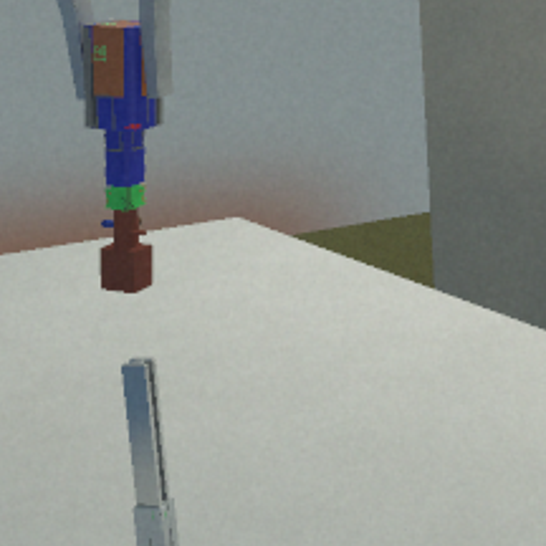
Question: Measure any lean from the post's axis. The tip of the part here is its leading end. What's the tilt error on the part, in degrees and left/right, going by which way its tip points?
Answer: 5.1° left

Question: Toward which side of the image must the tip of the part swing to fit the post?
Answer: Right

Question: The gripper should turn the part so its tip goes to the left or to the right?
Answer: So the tip goes to the right.
